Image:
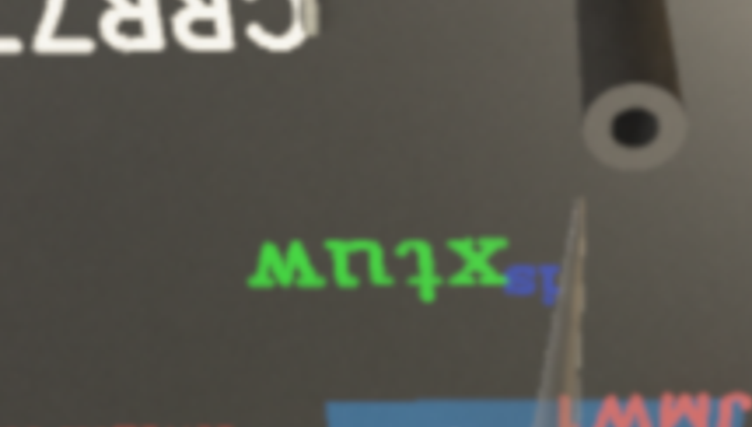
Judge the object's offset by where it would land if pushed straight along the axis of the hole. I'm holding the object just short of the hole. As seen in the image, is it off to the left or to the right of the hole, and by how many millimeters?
To the left, 7.0 mm
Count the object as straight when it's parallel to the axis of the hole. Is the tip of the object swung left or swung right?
It's swung right.
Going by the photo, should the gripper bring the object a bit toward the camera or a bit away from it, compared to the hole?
A bit toward the camera, 8.2 mm.
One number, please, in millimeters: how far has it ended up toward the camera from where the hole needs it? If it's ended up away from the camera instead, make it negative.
-8.2 mm
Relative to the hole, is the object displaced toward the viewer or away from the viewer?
Away from the viewer
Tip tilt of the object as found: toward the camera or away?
As found, the tip is tilted 4° away from the camera.
